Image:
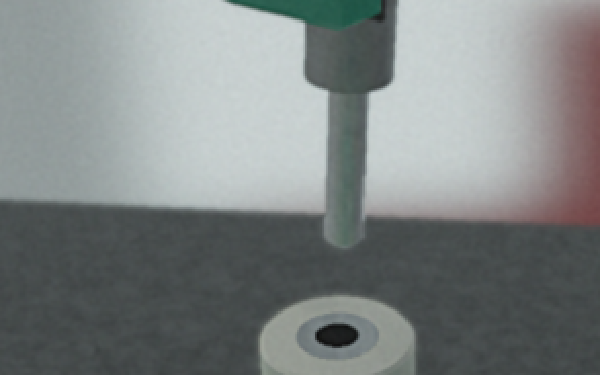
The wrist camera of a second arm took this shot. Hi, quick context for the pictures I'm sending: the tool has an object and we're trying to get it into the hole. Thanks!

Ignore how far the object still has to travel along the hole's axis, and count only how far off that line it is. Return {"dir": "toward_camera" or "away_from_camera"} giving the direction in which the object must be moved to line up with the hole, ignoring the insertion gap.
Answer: {"dir": "toward_camera"}
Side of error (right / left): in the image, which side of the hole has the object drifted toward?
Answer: Right
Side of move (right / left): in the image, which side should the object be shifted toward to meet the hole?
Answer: Left
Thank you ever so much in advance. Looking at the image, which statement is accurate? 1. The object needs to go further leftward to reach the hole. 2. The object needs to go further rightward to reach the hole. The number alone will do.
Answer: 1
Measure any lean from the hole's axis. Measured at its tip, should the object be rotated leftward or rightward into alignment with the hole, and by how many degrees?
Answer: Rightward, 3°
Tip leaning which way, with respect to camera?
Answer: Away from the camera.
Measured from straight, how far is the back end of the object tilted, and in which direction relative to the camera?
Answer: 2°, toward the camera
